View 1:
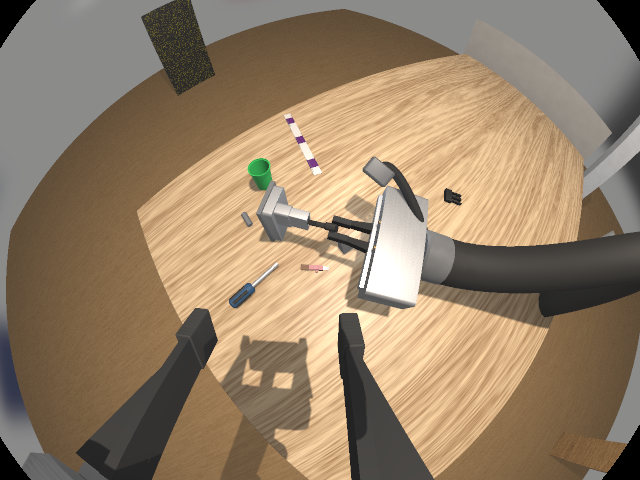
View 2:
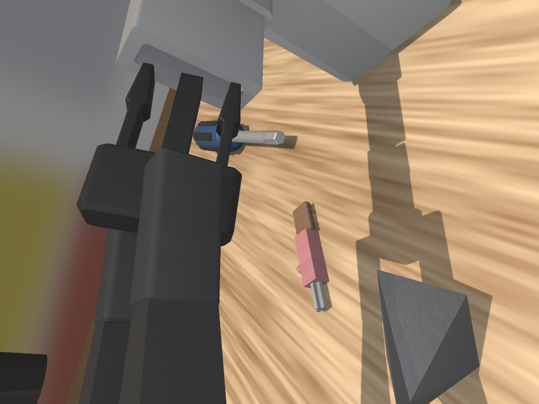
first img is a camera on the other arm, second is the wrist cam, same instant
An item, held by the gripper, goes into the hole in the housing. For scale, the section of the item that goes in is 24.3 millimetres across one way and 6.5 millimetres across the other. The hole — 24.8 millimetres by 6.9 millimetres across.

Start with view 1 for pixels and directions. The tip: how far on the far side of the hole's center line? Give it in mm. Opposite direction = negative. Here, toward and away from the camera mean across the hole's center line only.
0.2

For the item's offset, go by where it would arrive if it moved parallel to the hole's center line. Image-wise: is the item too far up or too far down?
Too far down

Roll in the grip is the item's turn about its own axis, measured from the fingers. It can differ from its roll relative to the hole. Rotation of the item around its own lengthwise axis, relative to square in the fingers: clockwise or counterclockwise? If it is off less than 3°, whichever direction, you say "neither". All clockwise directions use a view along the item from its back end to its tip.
counterclockwise

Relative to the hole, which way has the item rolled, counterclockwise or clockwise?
counterclockwise

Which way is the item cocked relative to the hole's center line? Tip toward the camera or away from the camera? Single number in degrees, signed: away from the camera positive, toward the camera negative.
5

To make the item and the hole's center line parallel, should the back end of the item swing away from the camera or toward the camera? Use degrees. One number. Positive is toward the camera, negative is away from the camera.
-5

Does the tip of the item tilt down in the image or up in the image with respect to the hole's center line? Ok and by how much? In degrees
down, 2°

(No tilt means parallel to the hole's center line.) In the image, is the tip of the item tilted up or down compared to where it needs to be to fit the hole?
down
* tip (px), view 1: (309, 222)
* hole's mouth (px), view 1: (308, 221)
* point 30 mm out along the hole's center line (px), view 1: (331, 227)
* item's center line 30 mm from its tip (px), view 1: (331, 227)
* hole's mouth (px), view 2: (191, 76)
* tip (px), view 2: (192, 83)
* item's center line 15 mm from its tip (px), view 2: (179, 135)
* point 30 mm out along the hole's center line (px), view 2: (176, 194)
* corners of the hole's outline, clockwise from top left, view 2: (143, 42), (245, 89), (231, 104), (132, 62)
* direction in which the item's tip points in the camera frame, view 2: [0.09, -0.88, 0.47]
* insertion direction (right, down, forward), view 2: [0.02, -0.90, 0.43]
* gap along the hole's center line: 1.1 mm
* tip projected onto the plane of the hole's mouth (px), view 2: (192, 79)
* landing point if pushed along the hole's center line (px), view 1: (308, 222)
